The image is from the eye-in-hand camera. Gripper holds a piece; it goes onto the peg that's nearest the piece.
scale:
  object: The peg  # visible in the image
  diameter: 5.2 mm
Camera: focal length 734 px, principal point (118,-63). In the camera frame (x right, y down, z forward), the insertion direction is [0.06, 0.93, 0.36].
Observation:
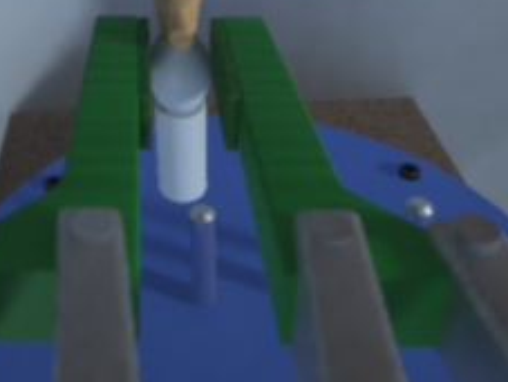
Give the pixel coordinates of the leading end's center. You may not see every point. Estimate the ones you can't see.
(182,185)
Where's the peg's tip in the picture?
(202,209)
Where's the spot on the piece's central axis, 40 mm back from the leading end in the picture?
(177,14)
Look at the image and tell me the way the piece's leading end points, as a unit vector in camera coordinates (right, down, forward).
[0.06, 0.90, 0.44]
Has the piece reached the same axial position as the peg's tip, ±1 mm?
no
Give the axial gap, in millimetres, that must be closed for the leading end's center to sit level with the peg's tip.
5.9 mm
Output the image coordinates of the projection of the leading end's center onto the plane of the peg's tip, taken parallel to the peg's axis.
(183,208)
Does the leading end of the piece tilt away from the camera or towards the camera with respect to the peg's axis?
away
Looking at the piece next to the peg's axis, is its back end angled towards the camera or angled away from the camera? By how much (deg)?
towards, 5.0°
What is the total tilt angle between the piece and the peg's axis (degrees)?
5.0°
